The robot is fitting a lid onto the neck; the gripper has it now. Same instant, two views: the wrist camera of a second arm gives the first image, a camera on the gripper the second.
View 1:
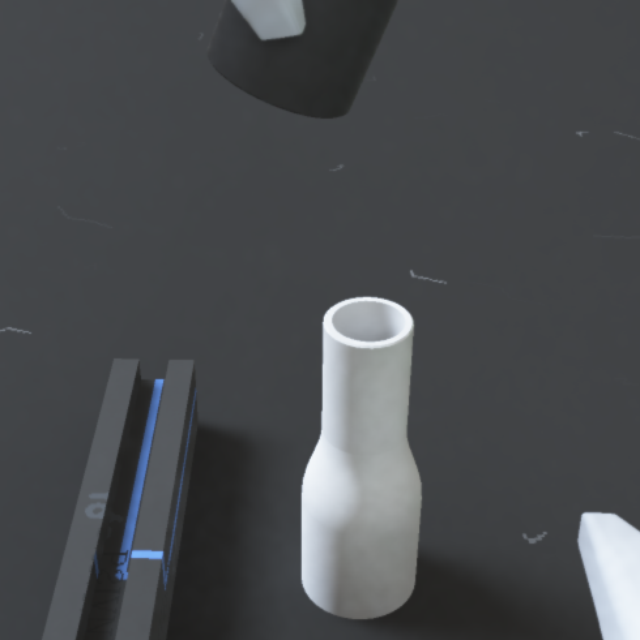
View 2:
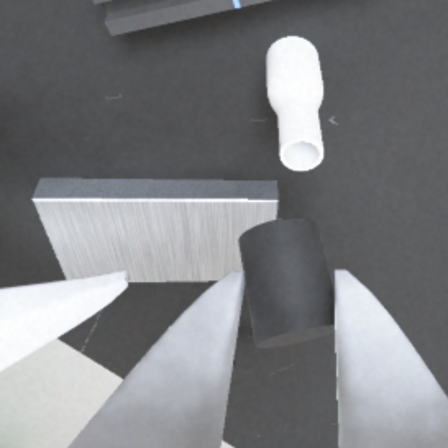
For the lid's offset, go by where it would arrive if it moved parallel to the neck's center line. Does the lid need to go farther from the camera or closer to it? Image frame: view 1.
Farther from the camera, by 5.4 mm.
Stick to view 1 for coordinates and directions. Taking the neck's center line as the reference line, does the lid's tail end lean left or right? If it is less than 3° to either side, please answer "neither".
Right
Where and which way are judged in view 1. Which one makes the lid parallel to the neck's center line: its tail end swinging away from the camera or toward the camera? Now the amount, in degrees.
Toward, 3.6°
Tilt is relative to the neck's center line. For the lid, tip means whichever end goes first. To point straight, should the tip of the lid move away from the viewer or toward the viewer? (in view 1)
away
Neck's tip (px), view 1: (368, 320)
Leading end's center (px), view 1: (278, 80)
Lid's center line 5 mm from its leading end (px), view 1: (294, 42)
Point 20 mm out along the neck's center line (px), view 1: (373, 194)
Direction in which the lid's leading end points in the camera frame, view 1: [-0.38, 0.78, 0.49]
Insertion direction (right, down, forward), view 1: [-0.02, 0.81, 0.58]
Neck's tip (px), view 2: (302, 155)
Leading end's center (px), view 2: (278, 233)
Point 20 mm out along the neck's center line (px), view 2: (307, 205)
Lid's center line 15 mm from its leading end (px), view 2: (291, 298)
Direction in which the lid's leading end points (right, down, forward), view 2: [-0.22, -0.90, 0.37]
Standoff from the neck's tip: 37.9 mm
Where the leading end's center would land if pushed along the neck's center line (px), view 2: (273, 127)
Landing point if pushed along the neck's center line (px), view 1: (281, 341)
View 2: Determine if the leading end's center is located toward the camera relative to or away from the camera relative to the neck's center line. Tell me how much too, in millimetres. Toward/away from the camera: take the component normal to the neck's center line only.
Toward, 10.9 mm
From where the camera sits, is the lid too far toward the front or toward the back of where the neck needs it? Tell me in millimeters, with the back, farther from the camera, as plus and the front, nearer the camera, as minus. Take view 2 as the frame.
-10.9 mm
